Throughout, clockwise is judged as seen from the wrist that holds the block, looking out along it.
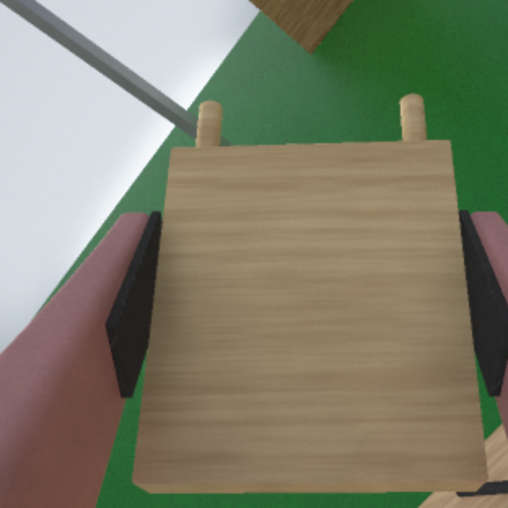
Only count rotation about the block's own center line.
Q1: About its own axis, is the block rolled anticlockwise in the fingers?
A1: Yes

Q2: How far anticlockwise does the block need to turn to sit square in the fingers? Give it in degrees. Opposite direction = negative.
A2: -3
